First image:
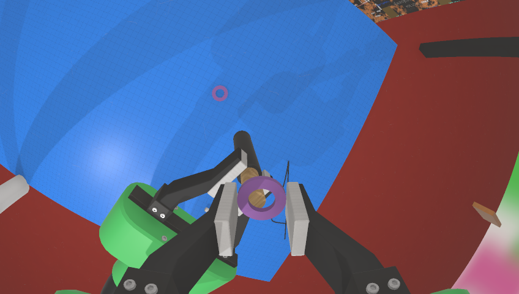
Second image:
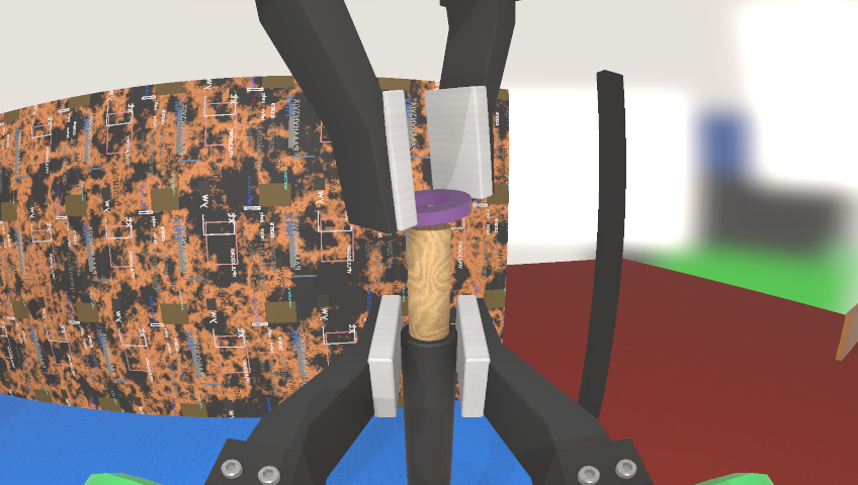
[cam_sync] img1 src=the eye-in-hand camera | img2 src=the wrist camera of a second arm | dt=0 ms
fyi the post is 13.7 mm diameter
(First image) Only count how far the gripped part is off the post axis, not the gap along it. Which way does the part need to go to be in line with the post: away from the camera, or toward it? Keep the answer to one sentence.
It needs to go away from the camera.
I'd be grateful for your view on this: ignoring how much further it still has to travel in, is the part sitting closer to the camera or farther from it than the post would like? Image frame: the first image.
closer
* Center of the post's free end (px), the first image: [254, 201]
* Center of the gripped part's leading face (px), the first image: [261, 197]
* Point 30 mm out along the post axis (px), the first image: [261, 231]
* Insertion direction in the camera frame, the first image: [-0.13, -0.32, 0.94]
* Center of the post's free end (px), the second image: [429, 225]
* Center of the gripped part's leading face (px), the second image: [427, 212]
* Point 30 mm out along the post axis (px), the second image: [429, 127]
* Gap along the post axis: 3.2 mm
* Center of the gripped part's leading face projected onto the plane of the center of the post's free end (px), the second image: [427, 221]
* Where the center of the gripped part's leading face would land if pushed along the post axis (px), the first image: [260, 194]
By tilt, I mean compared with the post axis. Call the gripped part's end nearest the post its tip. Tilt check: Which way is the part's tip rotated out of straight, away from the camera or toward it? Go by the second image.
The tip is rotated 6° away from the camera.
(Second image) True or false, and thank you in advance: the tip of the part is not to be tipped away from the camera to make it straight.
True
